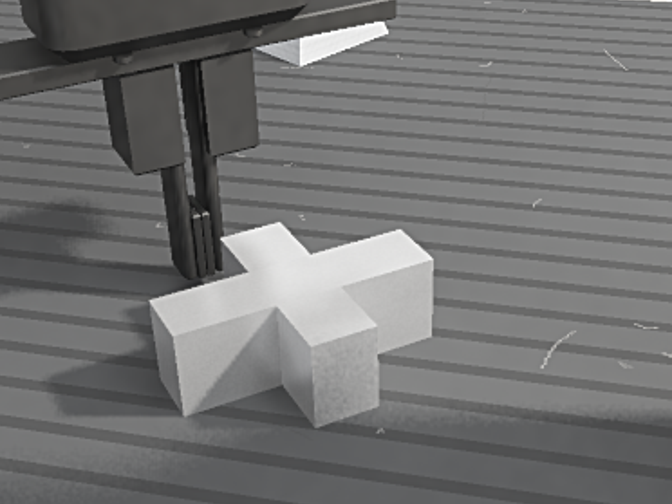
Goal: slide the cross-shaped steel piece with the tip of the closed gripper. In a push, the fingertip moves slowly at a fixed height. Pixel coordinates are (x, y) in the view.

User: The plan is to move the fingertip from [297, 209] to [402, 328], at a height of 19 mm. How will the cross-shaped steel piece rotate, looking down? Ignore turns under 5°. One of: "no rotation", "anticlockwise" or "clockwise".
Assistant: clockwise
